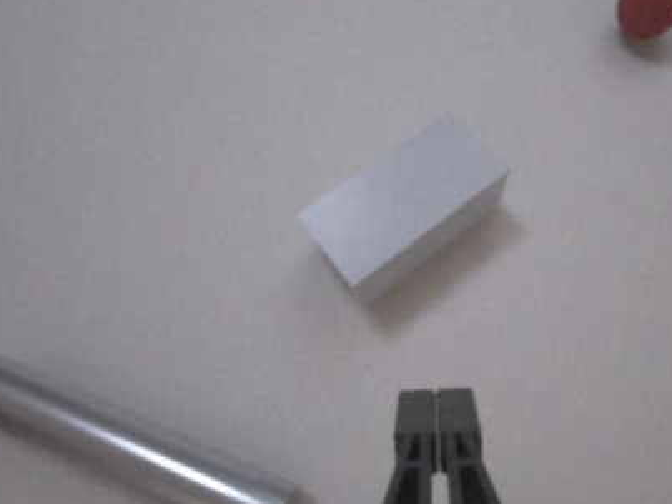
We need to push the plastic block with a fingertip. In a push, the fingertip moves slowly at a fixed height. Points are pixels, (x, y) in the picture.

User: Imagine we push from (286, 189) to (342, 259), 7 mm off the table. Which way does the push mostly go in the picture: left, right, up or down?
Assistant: down

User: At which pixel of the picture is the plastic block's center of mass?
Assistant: (407, 208)

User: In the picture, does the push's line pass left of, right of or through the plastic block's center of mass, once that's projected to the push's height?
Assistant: Left of it

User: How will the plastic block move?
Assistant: It slides, and turns counterclockwise by about 30° (seen from above).
